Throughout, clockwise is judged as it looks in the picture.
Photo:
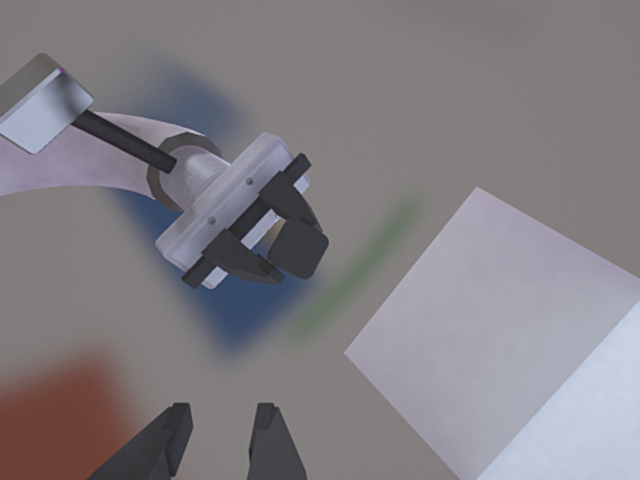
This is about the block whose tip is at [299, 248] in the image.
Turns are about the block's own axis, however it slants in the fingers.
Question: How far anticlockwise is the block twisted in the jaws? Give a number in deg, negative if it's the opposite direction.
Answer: 13
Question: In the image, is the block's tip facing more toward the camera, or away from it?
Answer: Toward
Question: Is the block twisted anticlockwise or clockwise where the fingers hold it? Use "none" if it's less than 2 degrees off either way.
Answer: Anticlockwise
